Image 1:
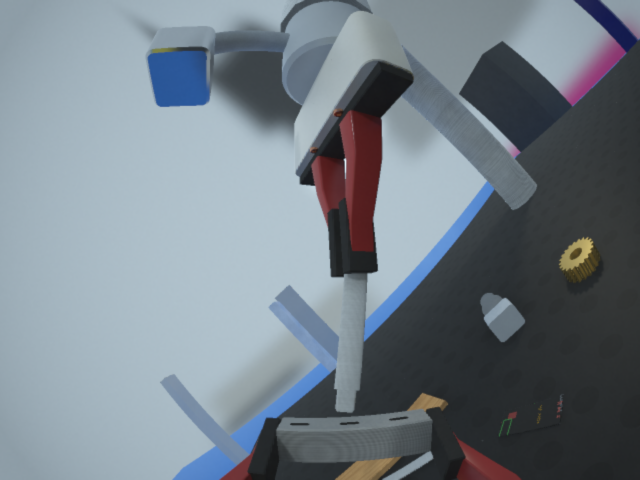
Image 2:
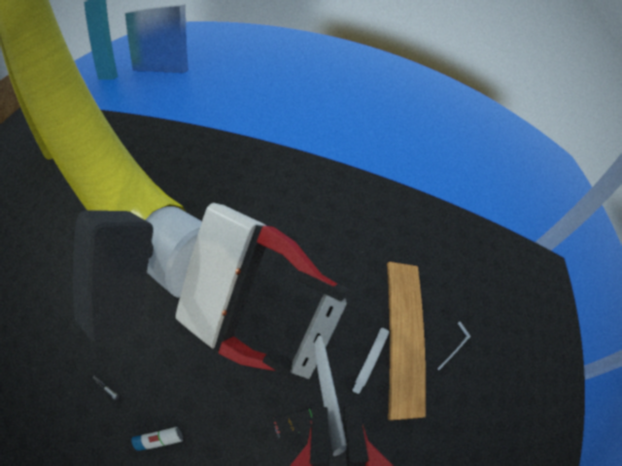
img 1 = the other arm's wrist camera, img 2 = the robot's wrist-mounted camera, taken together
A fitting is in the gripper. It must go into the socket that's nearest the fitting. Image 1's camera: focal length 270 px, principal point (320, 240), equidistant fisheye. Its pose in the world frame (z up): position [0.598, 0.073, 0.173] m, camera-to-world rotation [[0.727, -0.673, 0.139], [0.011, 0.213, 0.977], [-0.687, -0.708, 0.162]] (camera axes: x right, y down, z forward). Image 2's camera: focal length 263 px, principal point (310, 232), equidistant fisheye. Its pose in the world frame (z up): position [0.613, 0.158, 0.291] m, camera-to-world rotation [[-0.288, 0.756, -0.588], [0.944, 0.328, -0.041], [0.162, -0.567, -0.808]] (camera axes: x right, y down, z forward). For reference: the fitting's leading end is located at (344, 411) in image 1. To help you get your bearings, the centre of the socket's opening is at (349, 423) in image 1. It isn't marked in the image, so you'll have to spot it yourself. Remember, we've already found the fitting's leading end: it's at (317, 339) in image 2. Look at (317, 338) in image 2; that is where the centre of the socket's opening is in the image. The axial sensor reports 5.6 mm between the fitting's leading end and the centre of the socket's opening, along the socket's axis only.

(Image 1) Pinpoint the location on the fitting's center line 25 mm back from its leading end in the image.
(350, 352)
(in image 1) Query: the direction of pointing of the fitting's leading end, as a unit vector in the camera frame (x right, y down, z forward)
[-0.10, 0.90, -0.42]
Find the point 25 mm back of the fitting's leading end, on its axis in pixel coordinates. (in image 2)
(323, 368)
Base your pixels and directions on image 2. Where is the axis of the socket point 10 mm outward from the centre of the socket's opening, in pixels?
(316, 345)
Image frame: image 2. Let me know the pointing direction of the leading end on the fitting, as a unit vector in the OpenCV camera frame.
[-0.09, -0.27, 0.96]
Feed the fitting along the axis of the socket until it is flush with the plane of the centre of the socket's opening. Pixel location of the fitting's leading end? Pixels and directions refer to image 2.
(318, 335)
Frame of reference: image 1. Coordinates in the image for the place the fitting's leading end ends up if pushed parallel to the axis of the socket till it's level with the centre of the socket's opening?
(345, 423)
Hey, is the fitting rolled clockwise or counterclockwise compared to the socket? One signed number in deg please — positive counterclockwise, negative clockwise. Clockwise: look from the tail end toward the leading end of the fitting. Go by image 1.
0
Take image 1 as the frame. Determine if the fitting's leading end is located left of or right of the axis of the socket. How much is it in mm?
1.8 mm left
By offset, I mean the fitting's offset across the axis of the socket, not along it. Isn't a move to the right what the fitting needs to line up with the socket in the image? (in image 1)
Yes
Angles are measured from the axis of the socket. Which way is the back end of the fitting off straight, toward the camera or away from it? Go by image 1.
Away from the camera, by 11°.
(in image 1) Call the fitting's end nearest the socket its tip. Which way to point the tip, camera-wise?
Away from the camera.
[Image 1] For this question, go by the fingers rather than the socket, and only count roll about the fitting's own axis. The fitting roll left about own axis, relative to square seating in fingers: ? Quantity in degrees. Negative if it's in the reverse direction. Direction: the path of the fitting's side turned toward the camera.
25
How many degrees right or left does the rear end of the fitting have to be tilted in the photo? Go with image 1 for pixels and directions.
7° left.
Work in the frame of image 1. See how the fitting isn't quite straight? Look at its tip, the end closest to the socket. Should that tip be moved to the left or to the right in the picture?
Right
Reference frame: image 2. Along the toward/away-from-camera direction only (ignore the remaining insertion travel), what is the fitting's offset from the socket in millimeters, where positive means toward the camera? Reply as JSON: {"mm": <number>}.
{"mm": 1.7}
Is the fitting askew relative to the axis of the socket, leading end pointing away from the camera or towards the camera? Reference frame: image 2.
Towards
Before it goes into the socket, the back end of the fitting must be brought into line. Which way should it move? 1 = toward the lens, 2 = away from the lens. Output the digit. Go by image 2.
1
